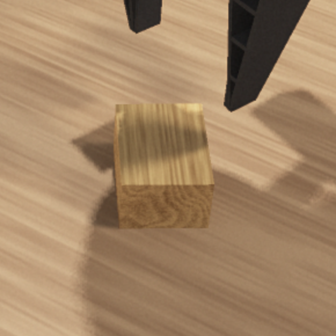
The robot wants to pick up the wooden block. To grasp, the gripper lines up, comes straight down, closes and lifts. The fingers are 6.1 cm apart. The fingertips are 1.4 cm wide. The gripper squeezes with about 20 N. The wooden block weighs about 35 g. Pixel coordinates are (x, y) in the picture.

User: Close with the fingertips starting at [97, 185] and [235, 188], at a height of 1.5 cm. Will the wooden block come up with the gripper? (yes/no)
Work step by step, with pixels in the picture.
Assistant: Way in: clear.
The fingers overlap it by 1.2 cm from their tips.
Width at the pads: 3.9 cm
Once gripped, the pads press on it head-on.
Weight: about 35 g
Center of mass: [161, 165], 1.6 cm horizontally from the middle of where it's gripped
The pads can hold that.
Answer: yes
